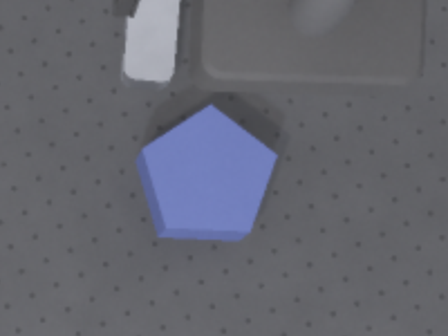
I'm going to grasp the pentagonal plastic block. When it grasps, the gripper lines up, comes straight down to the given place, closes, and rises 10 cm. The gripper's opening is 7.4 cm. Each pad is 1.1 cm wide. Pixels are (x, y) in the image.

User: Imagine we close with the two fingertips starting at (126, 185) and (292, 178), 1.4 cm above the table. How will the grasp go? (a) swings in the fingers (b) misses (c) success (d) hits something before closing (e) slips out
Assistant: c
